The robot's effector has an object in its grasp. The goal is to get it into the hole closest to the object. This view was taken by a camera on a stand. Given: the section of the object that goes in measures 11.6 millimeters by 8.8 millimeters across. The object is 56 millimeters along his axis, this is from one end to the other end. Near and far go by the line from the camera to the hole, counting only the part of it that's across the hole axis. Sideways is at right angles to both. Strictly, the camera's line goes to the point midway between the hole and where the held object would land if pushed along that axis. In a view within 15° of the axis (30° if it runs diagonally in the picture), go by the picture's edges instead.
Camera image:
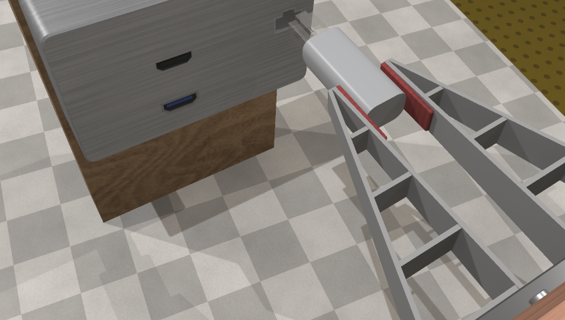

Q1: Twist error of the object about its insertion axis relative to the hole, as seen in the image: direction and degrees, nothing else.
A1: counterclockwise 7°

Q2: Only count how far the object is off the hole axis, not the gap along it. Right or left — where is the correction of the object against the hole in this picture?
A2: Left
